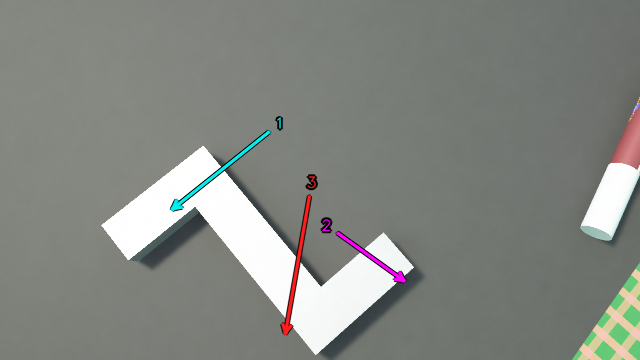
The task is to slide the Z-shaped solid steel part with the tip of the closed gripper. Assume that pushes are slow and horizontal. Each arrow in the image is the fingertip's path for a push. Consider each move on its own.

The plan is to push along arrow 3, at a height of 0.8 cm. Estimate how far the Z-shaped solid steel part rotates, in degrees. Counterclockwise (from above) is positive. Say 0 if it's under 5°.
-20

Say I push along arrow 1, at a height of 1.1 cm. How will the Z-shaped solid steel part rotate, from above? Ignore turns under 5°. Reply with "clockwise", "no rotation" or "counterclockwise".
counterclockwise
